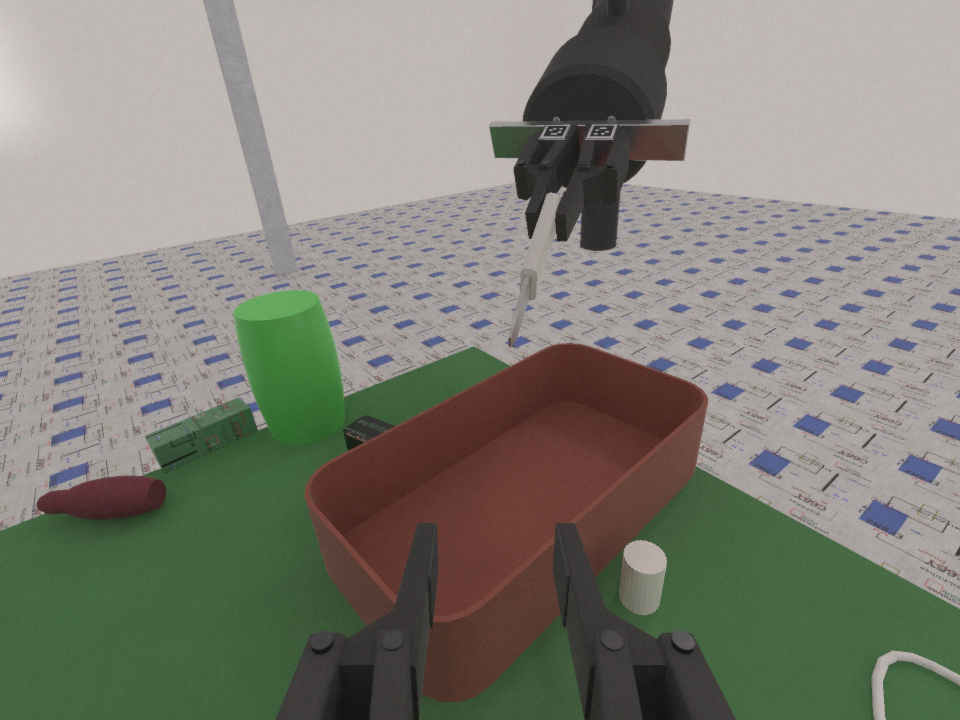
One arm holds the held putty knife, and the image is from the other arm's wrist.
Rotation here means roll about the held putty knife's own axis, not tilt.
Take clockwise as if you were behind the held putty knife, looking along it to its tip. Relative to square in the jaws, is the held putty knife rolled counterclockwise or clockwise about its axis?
counterclockwise

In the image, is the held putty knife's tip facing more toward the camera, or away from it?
toward

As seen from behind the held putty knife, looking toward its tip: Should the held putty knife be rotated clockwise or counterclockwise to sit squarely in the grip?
clockwise

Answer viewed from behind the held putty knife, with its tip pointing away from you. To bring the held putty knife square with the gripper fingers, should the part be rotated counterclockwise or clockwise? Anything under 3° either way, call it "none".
clockwise
